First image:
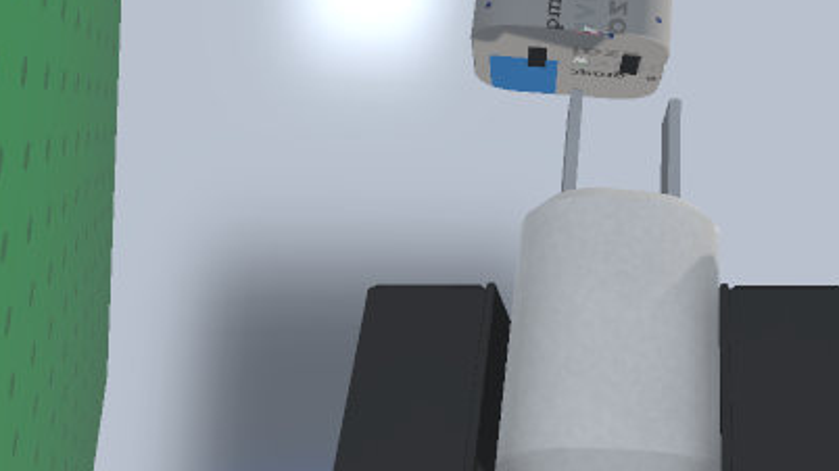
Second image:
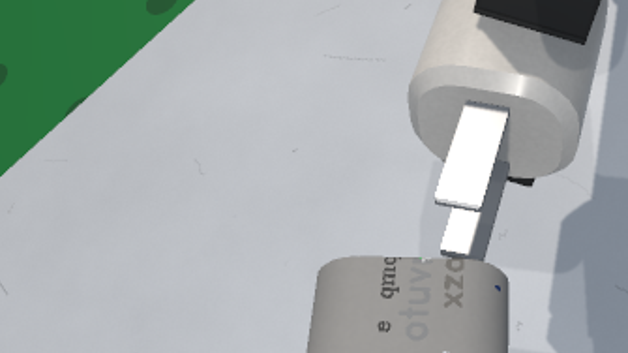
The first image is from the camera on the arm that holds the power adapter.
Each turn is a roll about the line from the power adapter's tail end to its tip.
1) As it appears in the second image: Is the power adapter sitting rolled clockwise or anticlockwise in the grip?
anticlockwise
